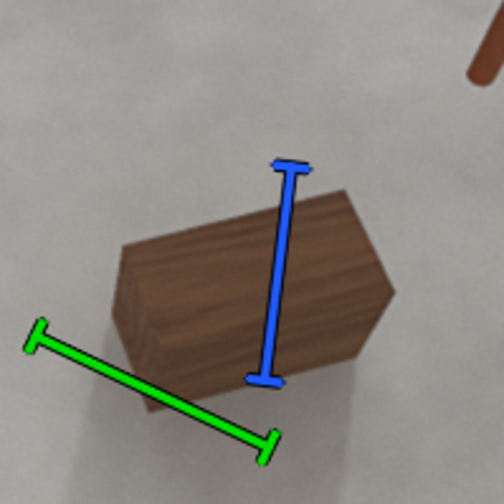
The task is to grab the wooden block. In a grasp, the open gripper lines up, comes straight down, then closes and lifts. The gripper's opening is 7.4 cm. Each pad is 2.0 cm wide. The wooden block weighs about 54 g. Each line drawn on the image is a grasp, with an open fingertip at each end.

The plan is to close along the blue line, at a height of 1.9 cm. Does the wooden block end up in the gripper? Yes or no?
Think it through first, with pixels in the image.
Open fingertips: [264, 380] and [291, 166]
Way in: clear.
The fingers overlap it by 1.9 cm from their tips.
Width at the pads: 4.6 cm
Once gripped, the pads press on it about 10° from head-on.
Weight: about 54 g
Center of mass: [244, 303], 0.9 cm horizontally from the middle of where it's gripped
The pads can hold that.
Answer: Yes
